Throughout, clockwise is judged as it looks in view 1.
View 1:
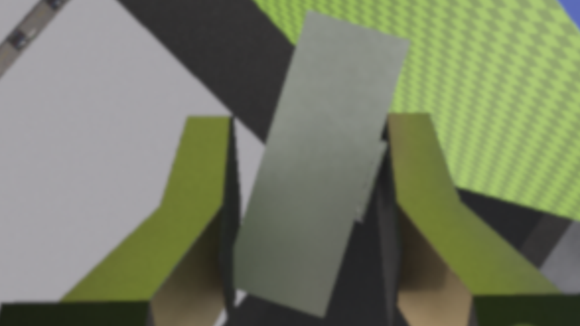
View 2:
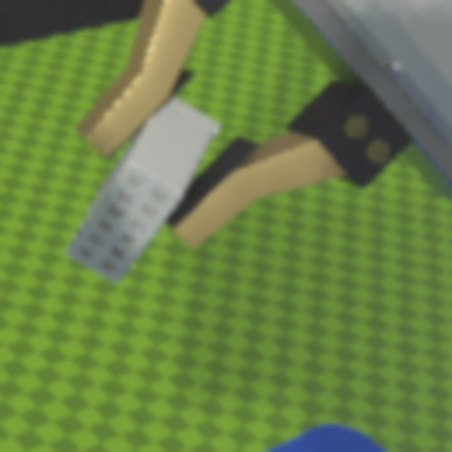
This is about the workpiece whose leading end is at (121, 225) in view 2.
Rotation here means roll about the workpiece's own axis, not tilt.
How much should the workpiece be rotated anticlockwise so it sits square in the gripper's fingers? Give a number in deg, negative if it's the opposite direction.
18
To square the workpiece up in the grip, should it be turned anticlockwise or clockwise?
Anticlockwise
